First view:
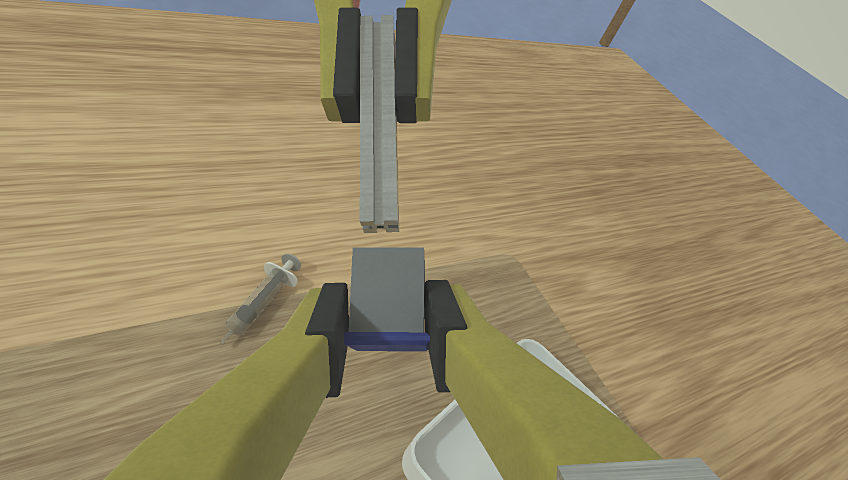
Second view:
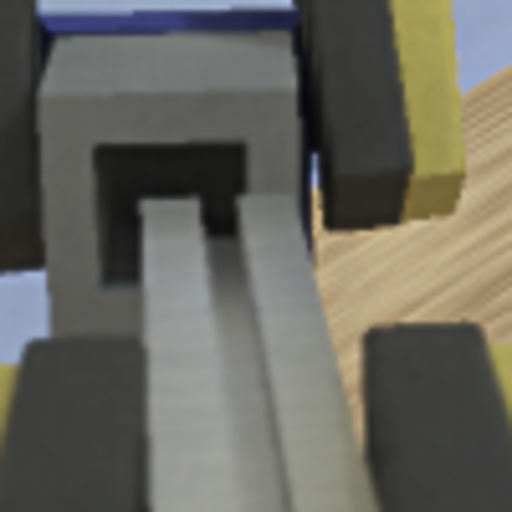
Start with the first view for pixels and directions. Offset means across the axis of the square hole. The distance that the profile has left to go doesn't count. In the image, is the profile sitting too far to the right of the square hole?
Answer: No
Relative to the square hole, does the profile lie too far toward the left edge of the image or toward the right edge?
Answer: It lies too far toward the left edge.
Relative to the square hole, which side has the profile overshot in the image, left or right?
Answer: Left
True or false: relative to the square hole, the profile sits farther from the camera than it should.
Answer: True
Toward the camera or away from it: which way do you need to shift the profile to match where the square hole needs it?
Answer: Toward
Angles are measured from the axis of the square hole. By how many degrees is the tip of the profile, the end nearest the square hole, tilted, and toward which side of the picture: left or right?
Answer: 2° to the right
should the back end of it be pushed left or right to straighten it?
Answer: right
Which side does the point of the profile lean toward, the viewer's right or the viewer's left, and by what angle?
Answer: The viewer's right, 2°
